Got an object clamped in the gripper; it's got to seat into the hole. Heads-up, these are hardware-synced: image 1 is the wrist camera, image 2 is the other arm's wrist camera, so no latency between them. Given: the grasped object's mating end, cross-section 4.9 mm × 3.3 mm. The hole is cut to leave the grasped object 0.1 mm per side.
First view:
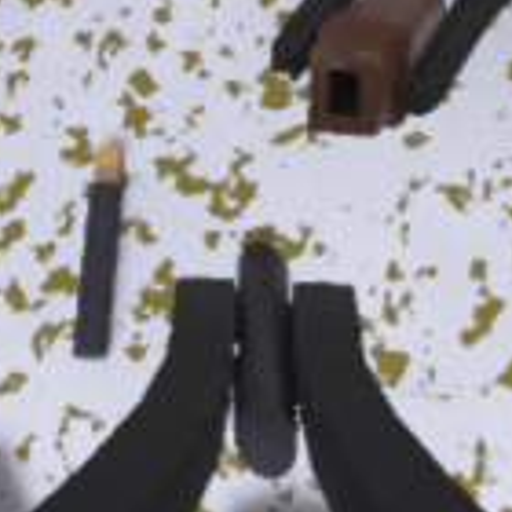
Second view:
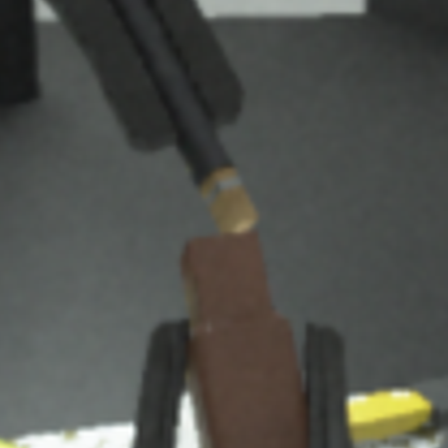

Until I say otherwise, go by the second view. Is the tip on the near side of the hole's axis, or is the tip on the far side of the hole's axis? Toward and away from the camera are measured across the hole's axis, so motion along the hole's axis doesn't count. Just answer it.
Far side
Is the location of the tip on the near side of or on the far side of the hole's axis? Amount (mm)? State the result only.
Far side, 17.6 mm
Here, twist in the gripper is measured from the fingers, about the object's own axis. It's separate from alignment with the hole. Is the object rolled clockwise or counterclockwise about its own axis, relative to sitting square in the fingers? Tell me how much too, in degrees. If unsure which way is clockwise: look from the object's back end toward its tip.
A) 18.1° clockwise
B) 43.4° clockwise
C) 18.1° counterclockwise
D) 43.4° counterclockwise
C
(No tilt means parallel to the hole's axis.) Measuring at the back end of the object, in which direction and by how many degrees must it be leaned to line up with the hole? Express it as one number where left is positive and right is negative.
-15.1°
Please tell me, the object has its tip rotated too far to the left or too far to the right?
Too far to the right.
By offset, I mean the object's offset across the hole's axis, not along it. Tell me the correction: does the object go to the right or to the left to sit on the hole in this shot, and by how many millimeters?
To the left, 3.4 millimeters
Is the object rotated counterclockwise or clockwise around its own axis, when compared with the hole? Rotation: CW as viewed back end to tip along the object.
Counterclockwise
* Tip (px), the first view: (263, 246)
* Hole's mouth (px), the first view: (344, 93)
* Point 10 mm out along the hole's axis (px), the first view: (325, 112)
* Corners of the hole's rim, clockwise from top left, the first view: (329, 69), (361, 71), (359, 117), (327, 114)
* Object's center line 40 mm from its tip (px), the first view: (265, 422)
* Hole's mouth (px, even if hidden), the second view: (217, 246)
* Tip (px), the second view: (241, 228)
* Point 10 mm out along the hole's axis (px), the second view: (202, 166)
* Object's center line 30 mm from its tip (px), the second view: (152, 52)
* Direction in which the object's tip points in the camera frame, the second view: [0.45, 0.84, -0.29]
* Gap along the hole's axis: 6.6 mm
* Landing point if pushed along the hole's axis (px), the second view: (250, 275)
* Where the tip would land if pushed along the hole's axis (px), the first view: (277, 229)
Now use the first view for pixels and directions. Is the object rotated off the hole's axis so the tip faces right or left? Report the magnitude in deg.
Left, 14.6°
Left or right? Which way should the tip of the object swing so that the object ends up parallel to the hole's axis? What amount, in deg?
Right, 14.6°
